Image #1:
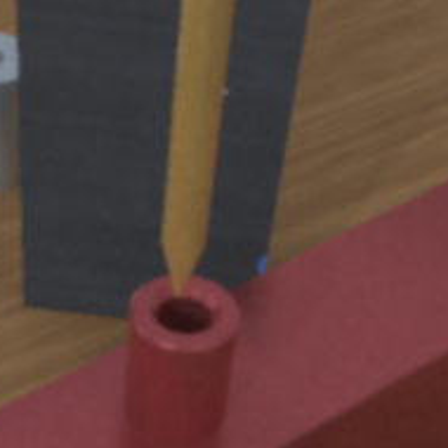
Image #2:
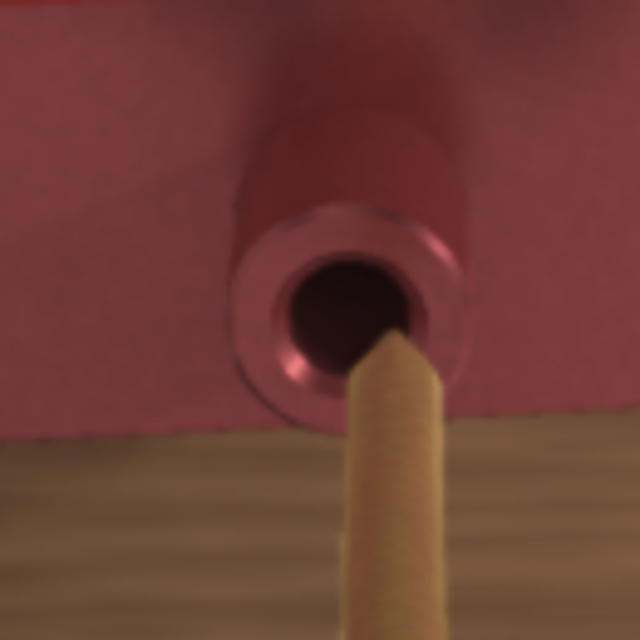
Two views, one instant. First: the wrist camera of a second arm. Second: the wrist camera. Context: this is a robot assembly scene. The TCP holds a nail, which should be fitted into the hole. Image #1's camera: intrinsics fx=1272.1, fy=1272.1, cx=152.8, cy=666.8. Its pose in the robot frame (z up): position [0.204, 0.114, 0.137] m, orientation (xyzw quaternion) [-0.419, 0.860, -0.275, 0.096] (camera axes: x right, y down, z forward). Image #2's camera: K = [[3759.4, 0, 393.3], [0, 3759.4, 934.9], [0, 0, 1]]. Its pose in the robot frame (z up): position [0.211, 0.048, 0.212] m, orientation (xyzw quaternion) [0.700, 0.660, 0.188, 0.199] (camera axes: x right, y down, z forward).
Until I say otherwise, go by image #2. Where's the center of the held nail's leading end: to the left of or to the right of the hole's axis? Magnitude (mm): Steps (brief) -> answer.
Tip at x=393, y=336, hole at x=349, y=325
Gap along the axis ≈ 3.8 mm
Pushed straight in, it lands at x=393, y=304
Its miss has a component of 44.4 px to the right
Scale that way ≈ 21.63 px/mm
Offset = 44.4 / 21.63 = 2.1 mm
Answer: Right, 2.1 mm

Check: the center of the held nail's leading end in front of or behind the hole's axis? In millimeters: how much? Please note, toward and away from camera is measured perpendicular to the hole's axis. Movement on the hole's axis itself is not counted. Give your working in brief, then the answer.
Image #2: tip at x=393, y=336, hole at x=349, y=325
Image #1: tip at x=178, y=293, hole at x=185, y=309
Let g be the gap along the axis, d the offset away from image #2's camera, and s the offset to the right in image #2
s ≈ 2.1 mm
In image #2 it looks 0.4 mm out along the axis: 0.38 g + 0.92 d - 0.01 s = 0.4
In image #1 it looks 1.5 mm out along the axis: 0.76 g + 0.5 d - 0.42 s = 1.5
Solving: g = 3.9 mm, d = -1.1 mm
Answer: In front, 1.1 mm

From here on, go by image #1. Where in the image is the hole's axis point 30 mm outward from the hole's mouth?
x=216, y=25

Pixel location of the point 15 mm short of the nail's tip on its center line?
x=191, y=159

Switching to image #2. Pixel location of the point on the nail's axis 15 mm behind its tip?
x=393, y=476

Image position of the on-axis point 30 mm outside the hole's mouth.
x=341, y=620

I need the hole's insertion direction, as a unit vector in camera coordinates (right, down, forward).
[0.00, -0.53, 0.85]

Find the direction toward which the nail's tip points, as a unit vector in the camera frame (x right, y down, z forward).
[0.00, -0.53, 0.85]

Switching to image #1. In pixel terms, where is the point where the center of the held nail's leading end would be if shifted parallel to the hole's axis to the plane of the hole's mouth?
x=175, y=322
